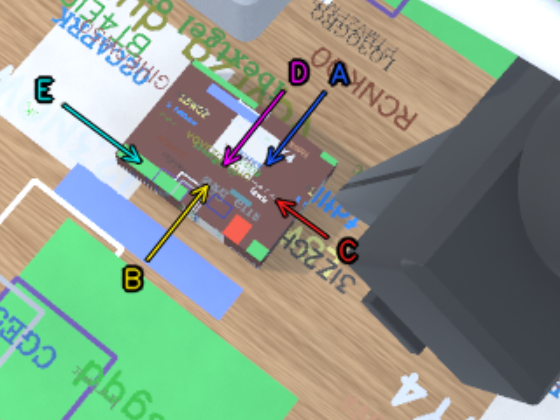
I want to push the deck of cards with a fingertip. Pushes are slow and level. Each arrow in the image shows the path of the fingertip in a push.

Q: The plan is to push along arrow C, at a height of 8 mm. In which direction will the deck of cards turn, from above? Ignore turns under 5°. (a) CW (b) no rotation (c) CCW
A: b
